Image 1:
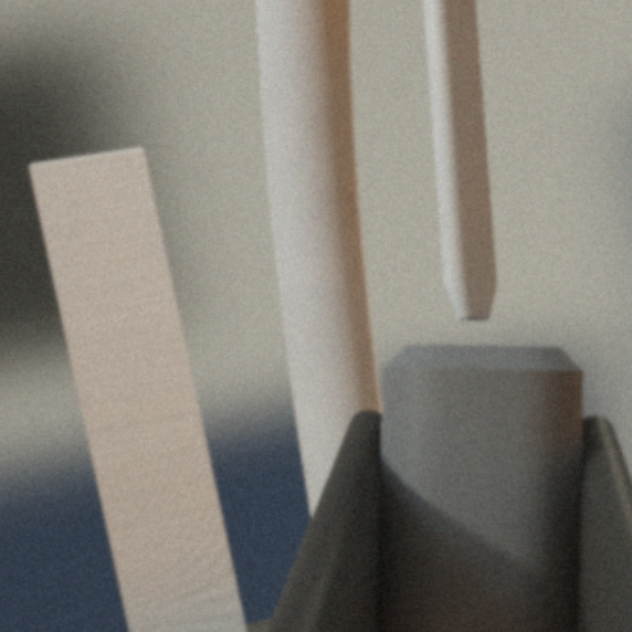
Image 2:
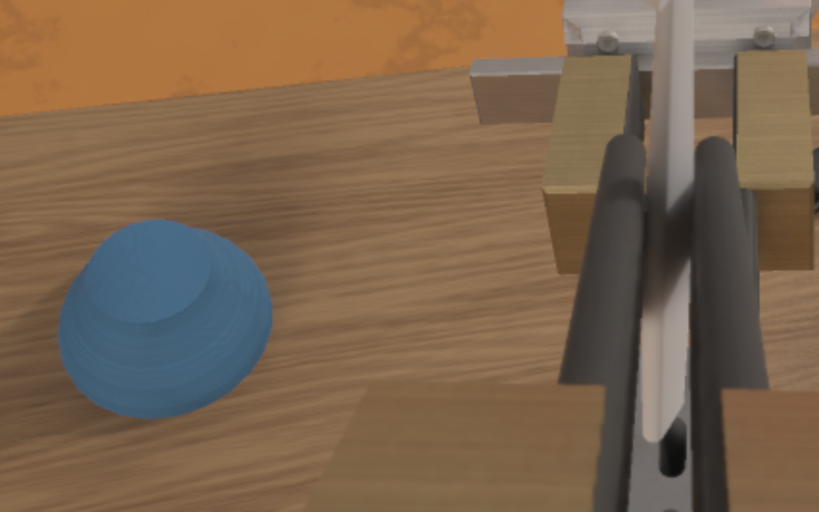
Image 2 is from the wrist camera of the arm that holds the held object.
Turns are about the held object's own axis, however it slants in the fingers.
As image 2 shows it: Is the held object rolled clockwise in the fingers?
Yes
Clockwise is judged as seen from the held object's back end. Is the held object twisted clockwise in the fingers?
Yes
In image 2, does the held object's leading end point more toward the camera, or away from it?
Away
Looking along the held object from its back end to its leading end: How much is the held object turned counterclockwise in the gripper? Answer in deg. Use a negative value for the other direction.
-30
